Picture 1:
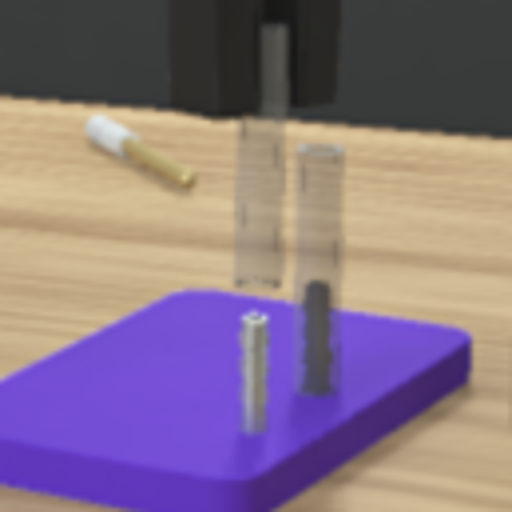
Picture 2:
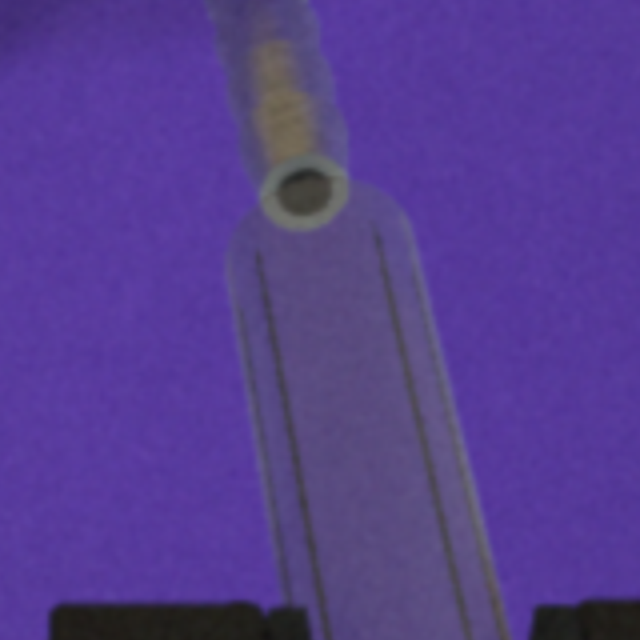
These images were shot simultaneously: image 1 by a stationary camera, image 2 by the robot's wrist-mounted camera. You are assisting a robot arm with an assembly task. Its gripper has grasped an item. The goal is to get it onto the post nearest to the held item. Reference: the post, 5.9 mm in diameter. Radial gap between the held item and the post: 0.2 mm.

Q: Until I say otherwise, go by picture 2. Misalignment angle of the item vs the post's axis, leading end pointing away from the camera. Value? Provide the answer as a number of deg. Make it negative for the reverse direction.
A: 0
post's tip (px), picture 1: (255, 318)
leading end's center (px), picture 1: (257, 284)
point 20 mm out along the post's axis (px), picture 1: (256, 218)
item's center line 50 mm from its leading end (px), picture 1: (263, 30)
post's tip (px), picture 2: (304, 192)
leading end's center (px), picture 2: (318, 254)
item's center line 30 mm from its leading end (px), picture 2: (393, 617)
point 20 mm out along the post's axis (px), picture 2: (357, 408)
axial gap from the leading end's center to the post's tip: 6.8 mm
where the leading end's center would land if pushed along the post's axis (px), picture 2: (302, 185)
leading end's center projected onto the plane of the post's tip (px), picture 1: (257, 318)
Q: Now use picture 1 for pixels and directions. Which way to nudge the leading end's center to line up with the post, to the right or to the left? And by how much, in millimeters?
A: left, 0.4 mm
